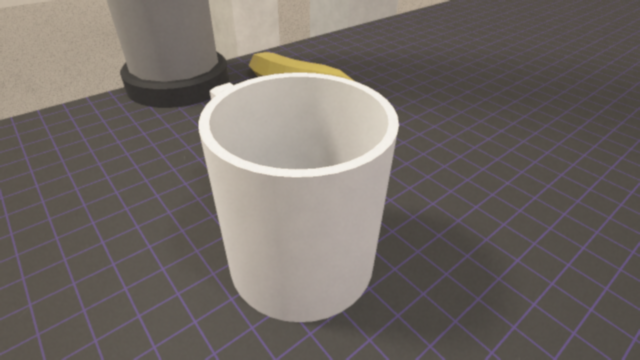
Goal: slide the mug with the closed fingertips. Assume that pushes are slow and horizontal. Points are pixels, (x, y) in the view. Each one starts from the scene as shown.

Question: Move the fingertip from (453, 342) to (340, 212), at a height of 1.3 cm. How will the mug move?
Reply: It slides, and turns counterclockwise by about 60° (seen from above).

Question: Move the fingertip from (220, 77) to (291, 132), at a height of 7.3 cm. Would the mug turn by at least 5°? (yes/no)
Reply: no

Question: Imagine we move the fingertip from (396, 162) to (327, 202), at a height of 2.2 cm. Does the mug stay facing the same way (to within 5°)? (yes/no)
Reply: yes
